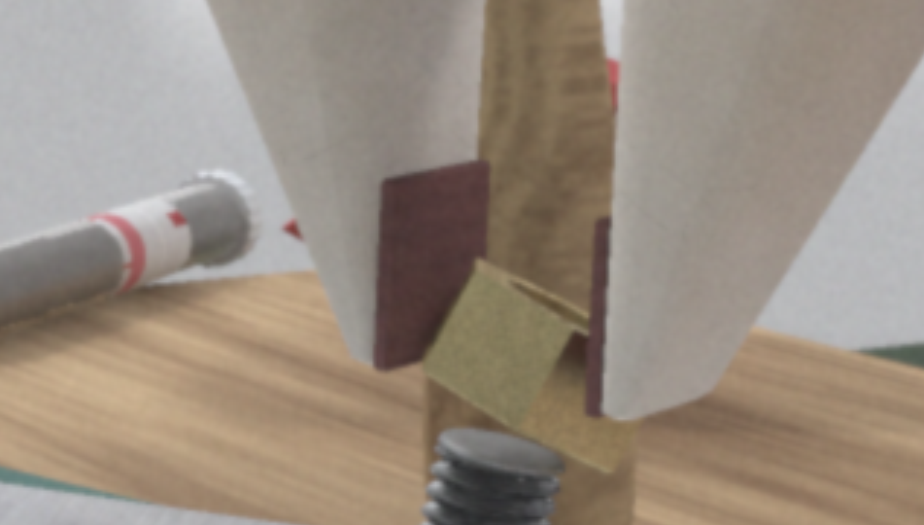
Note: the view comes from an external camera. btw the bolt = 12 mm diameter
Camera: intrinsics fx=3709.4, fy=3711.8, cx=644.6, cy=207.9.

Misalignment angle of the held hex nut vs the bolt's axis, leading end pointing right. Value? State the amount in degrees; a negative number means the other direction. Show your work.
Leading end at (515, 414)
10 mm back along its center line: (569, 317)
If it were straight, that would be at (541, 307)
The difference has a component of 29.5 px right
At about 11.24 px/mm, that's 29.5 / 11.24 = 2.6 mm
Its tail end leans asin(2.6 / 10) = 15° that way, so its leading end points left
Final answer: -15
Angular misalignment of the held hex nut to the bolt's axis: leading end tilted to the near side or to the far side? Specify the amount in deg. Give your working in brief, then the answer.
If it were straight, the held hex nut would be seen about 79° from end-on
It's seen about 83° from end-on
Its tail end leans 83 - 79 = 4° to the far side, so its leading end points to the near side
Final answer: near side, 4 degrees
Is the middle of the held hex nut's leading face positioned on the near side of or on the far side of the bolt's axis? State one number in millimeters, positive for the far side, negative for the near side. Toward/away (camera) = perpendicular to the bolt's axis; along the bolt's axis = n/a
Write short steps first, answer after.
Leading end at (515, 414), bolt at (503, 447)
Gap along the axis ≈ 3.0 mm
Pushed straight on, it lands at (508, 446)
Its miss has a component of 1.4 px to the far side
Scale that way ≈ 2.34 px/mm
Offset = 1.4 / 2.34 = 0.6 mm
Final answer: 0.6
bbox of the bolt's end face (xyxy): [440, 427, 565, 467]
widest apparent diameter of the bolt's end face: 128 px
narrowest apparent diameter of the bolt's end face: 27 px
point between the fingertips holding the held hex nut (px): (531, 380)
